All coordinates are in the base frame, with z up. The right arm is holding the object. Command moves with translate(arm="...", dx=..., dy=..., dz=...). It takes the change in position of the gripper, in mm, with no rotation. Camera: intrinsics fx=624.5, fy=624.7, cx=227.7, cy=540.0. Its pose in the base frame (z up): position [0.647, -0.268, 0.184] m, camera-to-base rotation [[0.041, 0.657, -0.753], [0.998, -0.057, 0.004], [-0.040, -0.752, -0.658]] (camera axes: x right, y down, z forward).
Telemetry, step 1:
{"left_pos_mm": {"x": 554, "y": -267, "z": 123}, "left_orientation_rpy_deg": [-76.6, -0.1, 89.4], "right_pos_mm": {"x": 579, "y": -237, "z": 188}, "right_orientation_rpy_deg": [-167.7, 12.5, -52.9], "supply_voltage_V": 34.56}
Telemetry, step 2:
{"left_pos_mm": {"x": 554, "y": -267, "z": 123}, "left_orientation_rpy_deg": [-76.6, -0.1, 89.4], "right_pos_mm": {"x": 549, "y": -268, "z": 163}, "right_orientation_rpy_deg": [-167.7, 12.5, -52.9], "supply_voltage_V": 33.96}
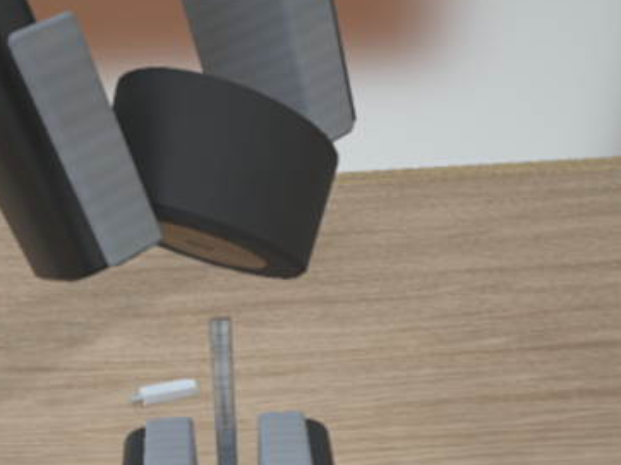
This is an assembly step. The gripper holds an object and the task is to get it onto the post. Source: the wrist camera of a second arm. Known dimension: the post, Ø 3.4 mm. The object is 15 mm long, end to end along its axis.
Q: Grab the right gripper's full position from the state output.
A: {"x": 549, "y": -268, "z": 163}
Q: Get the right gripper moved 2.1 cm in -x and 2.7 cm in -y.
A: translate(arm="right", dx=-21, dy=-27, dz=0)
